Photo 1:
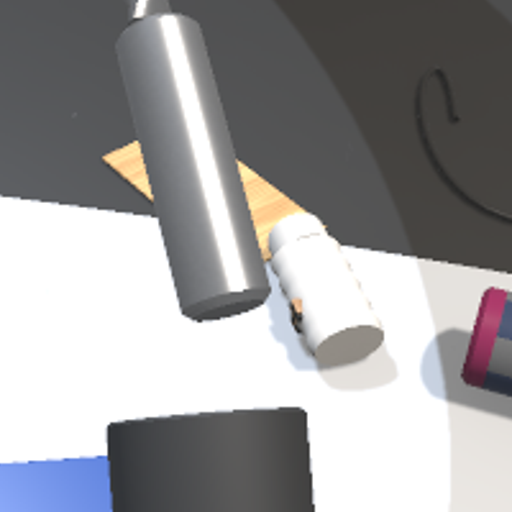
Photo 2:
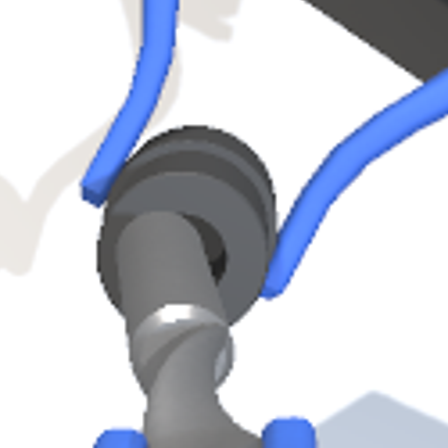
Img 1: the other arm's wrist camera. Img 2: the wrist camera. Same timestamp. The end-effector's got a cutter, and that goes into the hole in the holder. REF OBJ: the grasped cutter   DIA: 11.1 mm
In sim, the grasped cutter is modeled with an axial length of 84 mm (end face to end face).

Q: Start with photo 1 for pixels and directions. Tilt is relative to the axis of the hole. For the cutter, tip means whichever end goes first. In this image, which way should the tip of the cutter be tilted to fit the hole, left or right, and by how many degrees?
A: Left, 9 degrees
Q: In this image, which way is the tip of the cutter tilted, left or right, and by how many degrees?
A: Right, 9 degrees
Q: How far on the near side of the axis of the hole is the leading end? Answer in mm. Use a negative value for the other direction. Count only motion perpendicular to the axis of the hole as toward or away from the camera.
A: +2.2
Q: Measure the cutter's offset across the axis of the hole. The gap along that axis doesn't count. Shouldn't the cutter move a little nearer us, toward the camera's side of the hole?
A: No
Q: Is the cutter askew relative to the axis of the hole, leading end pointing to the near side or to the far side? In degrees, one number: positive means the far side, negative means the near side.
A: -2
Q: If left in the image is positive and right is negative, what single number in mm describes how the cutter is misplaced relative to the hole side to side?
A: -3.7 mm
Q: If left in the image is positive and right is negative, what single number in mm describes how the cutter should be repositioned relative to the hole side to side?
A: +3.7 mm
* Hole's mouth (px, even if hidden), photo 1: (205, 416)
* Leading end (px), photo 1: (228, 311)
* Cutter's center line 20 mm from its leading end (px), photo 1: (188, 155)
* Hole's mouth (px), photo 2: (182, 257)
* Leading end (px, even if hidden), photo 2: (158, 250)
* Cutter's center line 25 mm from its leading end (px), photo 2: (173, 316)
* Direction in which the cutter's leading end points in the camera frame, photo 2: [-0.08, -0.19, 0.98]
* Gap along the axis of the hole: 12.1 mm
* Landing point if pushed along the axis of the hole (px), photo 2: (164, 232)
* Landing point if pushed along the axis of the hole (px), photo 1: (237, 413)
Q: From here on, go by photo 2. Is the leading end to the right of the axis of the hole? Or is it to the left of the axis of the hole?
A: Left
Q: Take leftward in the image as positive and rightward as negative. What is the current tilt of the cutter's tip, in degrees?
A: 8°
